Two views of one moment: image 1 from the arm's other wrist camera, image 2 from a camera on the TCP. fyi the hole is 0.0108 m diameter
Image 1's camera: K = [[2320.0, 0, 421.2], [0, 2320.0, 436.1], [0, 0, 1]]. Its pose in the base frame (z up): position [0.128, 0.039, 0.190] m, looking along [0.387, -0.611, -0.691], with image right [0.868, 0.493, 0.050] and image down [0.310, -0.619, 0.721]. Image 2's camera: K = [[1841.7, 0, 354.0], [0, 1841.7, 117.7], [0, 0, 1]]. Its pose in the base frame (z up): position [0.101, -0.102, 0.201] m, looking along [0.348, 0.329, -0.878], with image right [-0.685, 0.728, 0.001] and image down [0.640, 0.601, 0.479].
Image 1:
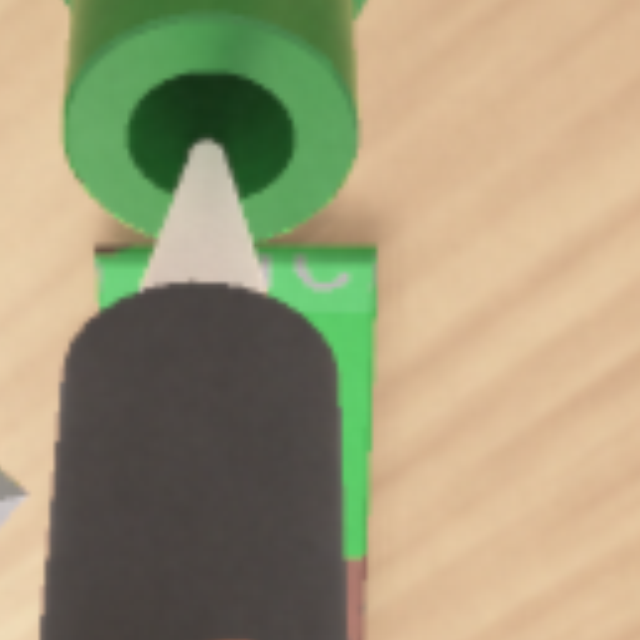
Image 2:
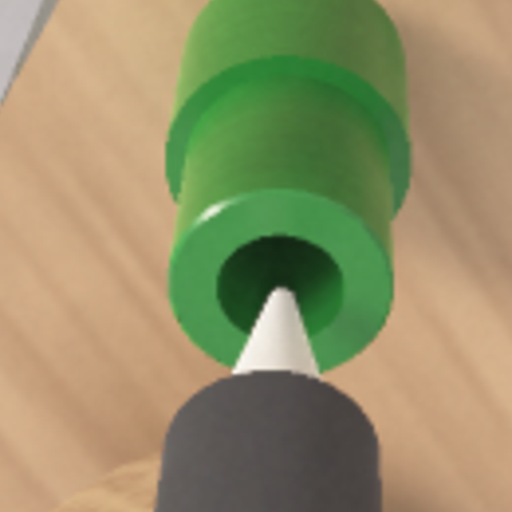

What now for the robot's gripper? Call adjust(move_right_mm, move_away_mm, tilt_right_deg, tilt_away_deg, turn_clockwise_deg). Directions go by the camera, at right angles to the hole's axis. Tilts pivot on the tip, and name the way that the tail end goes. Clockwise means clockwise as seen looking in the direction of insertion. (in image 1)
adjust(0.2, 0.1, 0, 0, 0)
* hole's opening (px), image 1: (211, 138)
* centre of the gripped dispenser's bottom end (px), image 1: (207, 154)
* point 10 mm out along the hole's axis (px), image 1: (209, 242)
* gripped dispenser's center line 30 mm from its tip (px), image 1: (198, 504)
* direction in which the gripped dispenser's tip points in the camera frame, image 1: [-0.05, -0.72, 0.69]
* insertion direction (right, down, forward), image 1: [-0.05, -0.72, 0.69]
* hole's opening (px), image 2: (280, 289)
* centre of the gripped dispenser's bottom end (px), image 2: (281, 299)
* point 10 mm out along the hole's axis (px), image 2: (276, 360)
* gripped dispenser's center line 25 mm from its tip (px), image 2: (269, 496)
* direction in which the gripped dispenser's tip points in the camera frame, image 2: [0.00, -0.48, 0.88]
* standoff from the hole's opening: 1.7 mm
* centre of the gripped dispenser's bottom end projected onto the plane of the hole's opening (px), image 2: (282, 288)
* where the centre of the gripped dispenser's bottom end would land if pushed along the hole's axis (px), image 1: (207, 137)
